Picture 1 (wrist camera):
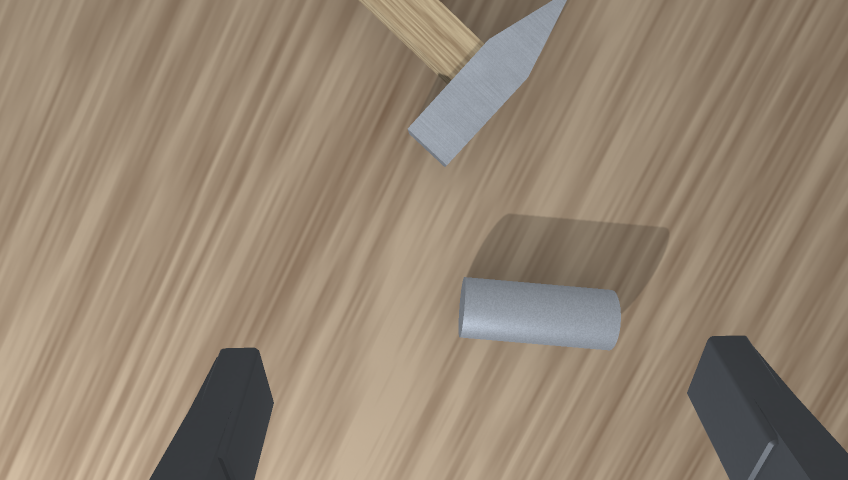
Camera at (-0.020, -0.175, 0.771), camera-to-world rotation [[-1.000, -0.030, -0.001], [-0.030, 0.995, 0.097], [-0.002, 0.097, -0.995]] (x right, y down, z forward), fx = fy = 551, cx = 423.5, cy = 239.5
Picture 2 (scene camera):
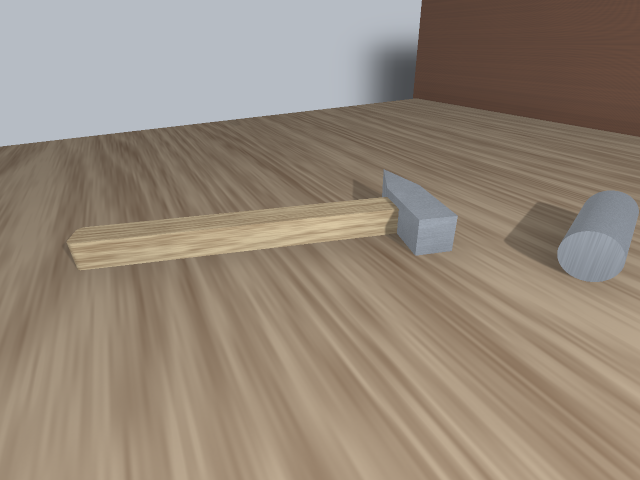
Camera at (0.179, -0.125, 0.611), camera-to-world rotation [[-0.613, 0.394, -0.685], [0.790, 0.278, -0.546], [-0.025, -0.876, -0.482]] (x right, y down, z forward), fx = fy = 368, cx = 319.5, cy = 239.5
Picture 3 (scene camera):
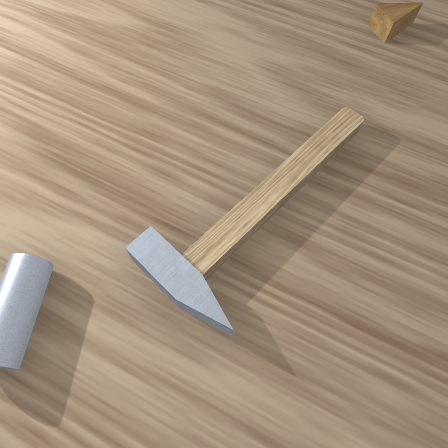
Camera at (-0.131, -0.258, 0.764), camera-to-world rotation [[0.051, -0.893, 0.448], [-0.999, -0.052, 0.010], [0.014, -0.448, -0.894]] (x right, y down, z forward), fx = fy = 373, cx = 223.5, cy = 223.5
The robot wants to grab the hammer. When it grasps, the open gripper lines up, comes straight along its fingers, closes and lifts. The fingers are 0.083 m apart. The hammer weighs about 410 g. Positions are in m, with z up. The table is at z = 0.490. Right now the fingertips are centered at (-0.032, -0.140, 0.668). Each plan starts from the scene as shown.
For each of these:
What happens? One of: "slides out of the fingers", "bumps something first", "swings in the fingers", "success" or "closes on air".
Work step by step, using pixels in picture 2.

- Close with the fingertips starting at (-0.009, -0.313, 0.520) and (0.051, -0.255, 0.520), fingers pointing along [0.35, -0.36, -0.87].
Open fingertips: (278, 177) and (280, 227)
Their height above the table: 0.030 m
Way in: clear.
Between the pads: nothing. They close 0.009 m short of it.
Answer: closes on air

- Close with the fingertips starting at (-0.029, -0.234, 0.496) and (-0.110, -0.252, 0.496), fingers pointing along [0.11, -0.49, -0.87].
Open fingertips: (383, 223) and (411, 184)
Their height above the table: 0.006 m
Way in: a finger hits the hammer at (413, 203).
Answer: bumps something first

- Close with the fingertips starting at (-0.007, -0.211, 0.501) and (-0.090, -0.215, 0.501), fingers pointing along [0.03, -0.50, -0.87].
Open fingertips: (399, 237) and (443, 194)
Their height above the table: 0.011 m
Way in: clear.
The fingers overlap it by 0.020 m from their tips.
Width at the pads: 0.044 m
Once gripped, the pads press on it head-on.
Weight: about 410 g
Center of mass: (391, 213)
The pads can hold that.
Answer: success

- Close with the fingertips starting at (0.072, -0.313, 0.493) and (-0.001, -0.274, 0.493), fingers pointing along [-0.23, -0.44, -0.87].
Open fingertips: (193, 253) and (314, 226)
Their height above the table: 0.003 m
Way in: a finger hits the hammer at (332, 214).
Answer: bumps something first

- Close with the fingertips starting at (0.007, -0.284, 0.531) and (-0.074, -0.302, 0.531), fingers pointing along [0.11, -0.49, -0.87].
Open fingertips: (292, 175) and (340, 145)
Their height above the table: 0.041 m
Way in: clear.
Between the pads: nothing. They close 0.036 m to the side of it.
Answer: closes on air

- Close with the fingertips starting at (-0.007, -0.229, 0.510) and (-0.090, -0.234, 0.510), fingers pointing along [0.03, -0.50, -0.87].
Open fingertips: (374, 217) and (422, 179)
Their height above the table: 0.020 m
Way in: clear.
The fingers overlap it by 0.009 m from their tips.
They meet a corner or a slope.
That's too steep for friction to hold.
Answer: slides out of the fingers

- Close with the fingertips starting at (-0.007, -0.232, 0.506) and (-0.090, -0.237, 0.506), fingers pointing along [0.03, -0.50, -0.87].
Open fingertips: (370, 222) and (418, 183)
Their height above the table: 0.016 m
Way in: clear.
The fingers overlap it by 0.014 m from their tips.
They meet a corner or a slope.
That's too steep for friction to hold.
Answer: slides out of the fingers

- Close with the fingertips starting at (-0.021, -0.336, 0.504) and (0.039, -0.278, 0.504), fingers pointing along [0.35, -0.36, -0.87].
Open fingertips: (269, 186) and (269, 232)
Their height above the table: 0.014 m
Way in: clear.
The fingers overlap it by 0.009 m from their tips.
Width at the pads: 0.024 m
Once gripped, the pads press on it about 15° from head-on.
Weight: about 410 g
Center of mass: (391, 213)
That's more twist than the pads can resist.
Answer: swings in the fingers
